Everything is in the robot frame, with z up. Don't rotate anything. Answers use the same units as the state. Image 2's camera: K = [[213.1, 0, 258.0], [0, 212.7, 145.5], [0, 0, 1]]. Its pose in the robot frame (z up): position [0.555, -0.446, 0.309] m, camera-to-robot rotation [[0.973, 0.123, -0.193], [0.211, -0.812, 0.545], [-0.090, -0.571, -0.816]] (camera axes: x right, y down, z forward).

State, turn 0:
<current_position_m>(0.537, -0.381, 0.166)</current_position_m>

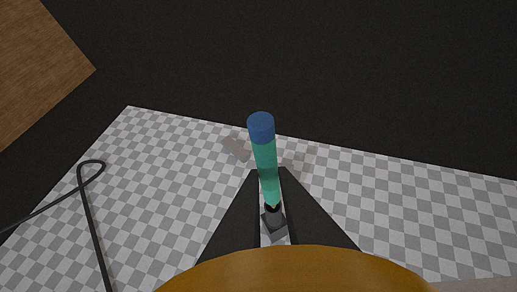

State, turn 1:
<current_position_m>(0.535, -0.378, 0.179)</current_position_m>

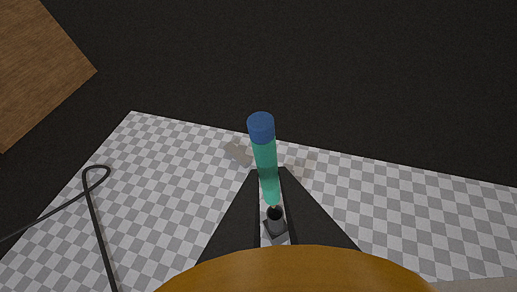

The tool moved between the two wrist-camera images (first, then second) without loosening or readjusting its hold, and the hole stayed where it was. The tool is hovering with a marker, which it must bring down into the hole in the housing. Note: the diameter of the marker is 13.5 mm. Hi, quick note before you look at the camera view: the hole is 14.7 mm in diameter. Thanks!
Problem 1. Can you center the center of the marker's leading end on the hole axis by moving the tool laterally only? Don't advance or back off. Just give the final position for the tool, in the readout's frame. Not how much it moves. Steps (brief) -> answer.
Now at (0.535, -0.378, 0.179)
Move by (0.000, 0.001, 0.000)
x: 0.535 + 0.000 = 0.535
y: -0.378 + 0.001 = -0.377
z: 0.179 + 0.000 = 0.179
=> (0.535, -0.377, 0.179)
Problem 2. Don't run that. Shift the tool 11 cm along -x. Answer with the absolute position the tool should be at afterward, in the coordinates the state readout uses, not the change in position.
(0.425, -0.378, 0.179)
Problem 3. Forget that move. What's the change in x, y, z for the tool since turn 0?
(-0.002, 0.003, 0.013)
